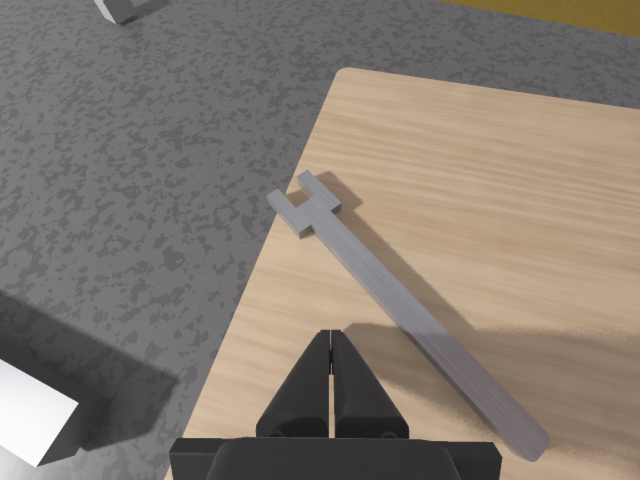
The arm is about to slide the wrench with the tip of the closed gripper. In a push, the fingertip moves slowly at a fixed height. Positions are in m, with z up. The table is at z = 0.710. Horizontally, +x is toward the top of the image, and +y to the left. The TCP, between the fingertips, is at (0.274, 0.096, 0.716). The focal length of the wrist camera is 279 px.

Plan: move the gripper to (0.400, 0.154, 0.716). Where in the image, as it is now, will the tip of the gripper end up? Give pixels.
(255, 173)

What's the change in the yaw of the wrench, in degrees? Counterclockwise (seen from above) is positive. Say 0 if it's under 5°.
0
